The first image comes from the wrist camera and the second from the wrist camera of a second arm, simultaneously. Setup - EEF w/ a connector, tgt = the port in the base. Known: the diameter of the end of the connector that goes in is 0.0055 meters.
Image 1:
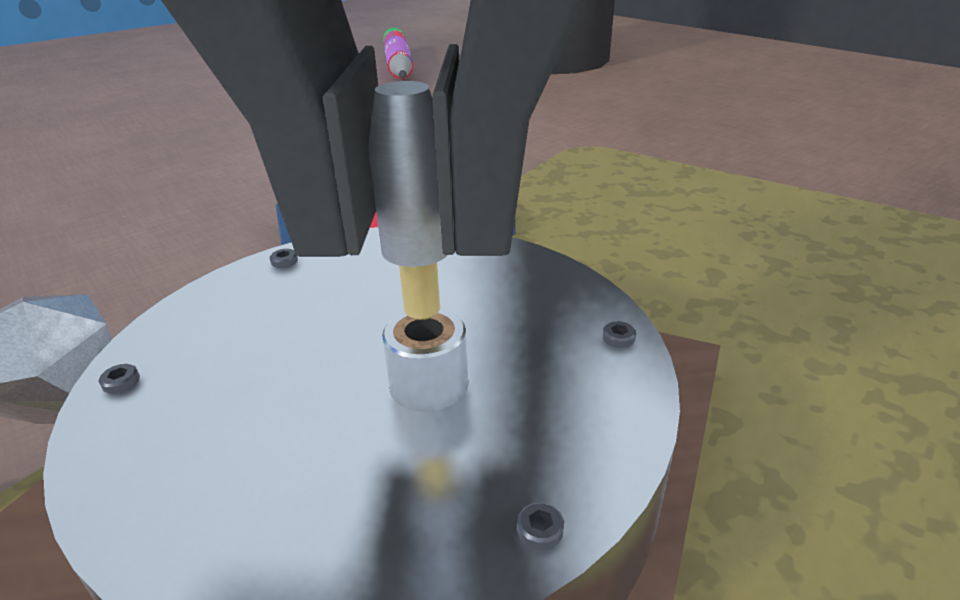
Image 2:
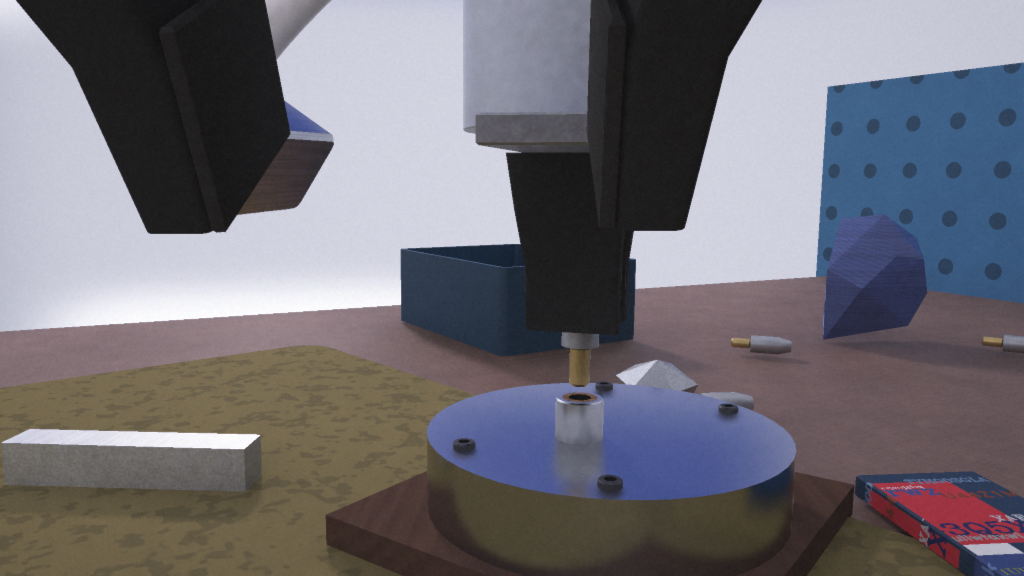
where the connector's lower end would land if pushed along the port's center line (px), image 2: (579, 397)
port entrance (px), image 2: (579, 397)
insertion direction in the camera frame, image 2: [-0.01, 0.99, 0.14]
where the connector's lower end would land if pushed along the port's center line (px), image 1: (424, 330)
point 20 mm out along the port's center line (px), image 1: (413, 211)
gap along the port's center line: 3 mm
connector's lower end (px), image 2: (579, 385)
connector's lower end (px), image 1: (422, 312)
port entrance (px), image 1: (424, 329)
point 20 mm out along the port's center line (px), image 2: (581, 324)
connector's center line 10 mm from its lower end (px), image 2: (580, 348)
